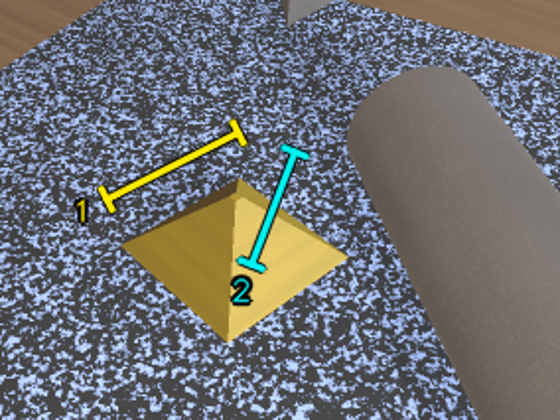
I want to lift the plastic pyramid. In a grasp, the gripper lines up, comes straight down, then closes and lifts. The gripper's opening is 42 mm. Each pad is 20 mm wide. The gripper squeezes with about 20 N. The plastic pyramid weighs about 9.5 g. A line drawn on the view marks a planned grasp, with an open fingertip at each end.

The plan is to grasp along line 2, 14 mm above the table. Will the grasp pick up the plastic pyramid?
No
